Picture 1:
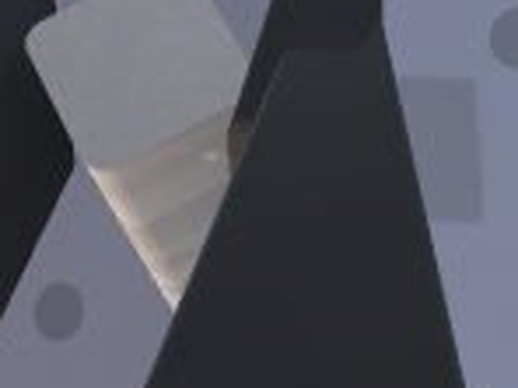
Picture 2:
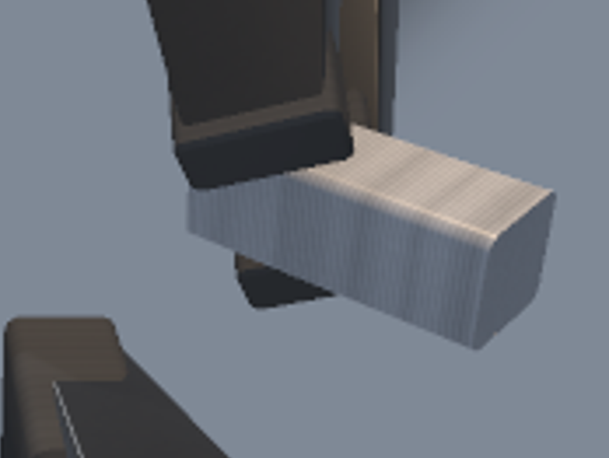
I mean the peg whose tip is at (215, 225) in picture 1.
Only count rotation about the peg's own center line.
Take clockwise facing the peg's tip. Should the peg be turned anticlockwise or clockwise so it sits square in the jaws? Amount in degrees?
Anticlockwise, 31°
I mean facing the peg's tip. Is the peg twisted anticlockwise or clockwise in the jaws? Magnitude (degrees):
Clockwise, 31°
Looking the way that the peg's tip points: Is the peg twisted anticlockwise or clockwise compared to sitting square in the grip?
Anticlockwise
